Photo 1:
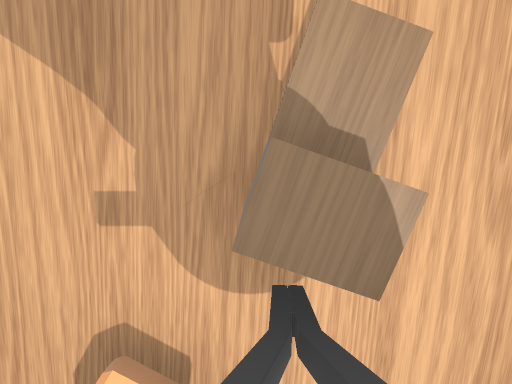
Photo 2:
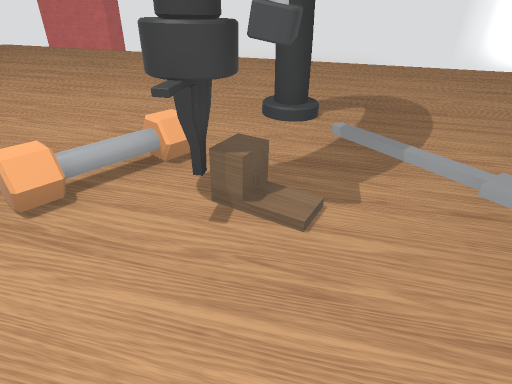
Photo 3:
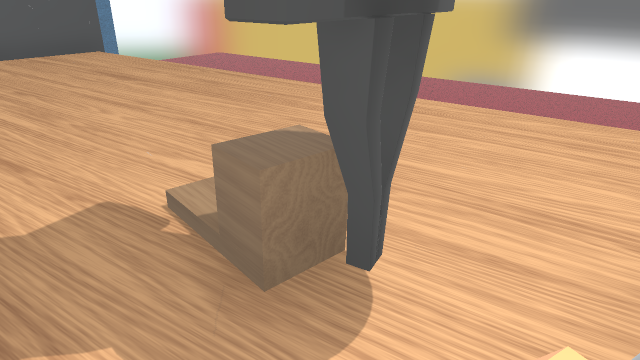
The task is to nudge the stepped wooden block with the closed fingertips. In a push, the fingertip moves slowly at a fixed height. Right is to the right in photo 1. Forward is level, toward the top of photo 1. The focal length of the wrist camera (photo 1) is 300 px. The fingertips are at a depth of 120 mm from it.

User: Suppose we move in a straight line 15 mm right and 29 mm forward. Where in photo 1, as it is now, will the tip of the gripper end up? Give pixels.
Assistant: (328, 226)

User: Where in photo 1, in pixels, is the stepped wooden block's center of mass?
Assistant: (321, 172)

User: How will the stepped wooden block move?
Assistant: It slides, and turns counterclockwise by about 20° (seen from above).

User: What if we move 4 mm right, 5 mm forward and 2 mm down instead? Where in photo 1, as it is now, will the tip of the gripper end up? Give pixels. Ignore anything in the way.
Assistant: (296, 282)

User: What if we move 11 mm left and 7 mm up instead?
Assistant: (258, 304)
